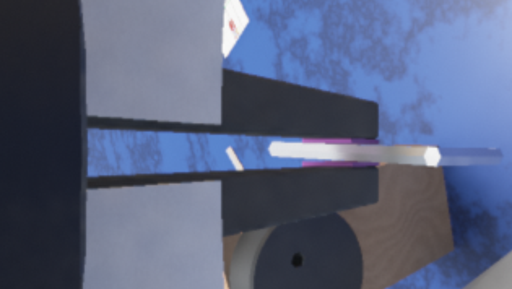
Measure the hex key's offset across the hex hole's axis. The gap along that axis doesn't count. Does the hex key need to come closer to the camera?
No.

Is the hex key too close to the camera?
Yes.

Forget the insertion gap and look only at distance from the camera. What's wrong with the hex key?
Too close to the camera.

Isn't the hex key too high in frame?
Yes

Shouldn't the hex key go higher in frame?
No
